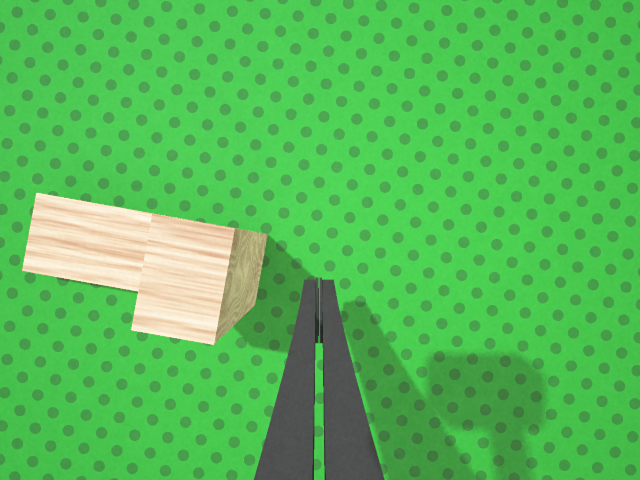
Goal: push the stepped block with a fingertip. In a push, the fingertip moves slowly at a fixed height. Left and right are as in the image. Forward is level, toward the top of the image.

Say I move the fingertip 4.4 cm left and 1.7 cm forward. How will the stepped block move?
It slides, and turns counterclockwise by about 5° (seen from above).

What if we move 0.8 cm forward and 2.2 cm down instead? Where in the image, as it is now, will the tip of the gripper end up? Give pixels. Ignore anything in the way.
(319, 263)

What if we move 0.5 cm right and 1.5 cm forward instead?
(331, 247)
